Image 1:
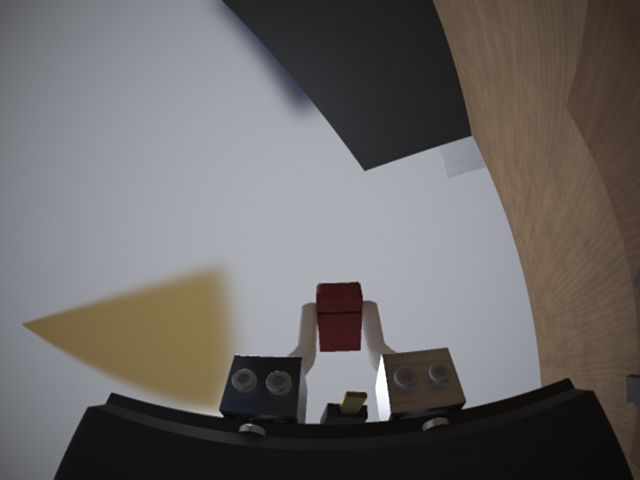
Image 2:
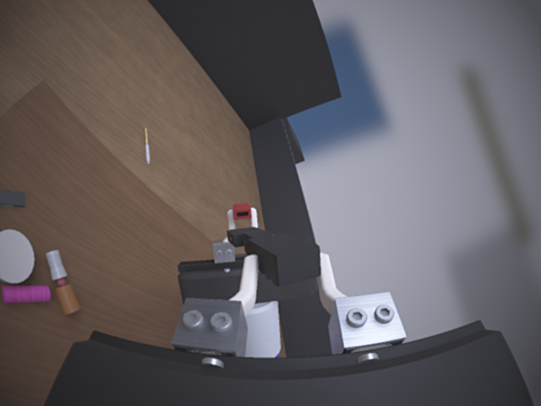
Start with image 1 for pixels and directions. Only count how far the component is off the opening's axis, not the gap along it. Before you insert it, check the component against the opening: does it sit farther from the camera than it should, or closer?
Closer
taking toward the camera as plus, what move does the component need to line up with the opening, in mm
-5.3 mm
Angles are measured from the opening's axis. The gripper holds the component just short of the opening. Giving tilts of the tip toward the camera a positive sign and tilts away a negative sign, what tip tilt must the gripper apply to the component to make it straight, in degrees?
-7°
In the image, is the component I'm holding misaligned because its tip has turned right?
Yes
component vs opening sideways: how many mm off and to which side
6.7 mm, right
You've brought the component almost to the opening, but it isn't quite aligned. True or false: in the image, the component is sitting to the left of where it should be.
False
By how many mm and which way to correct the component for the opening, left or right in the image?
6.7 mm left
